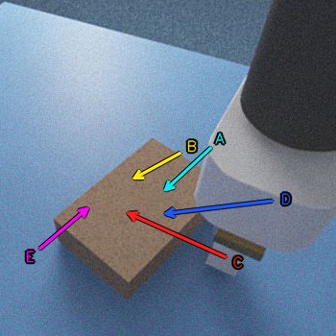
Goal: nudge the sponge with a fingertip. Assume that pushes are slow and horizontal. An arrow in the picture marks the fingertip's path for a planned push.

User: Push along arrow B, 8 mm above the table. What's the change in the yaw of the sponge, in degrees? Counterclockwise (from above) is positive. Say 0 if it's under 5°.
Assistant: 21
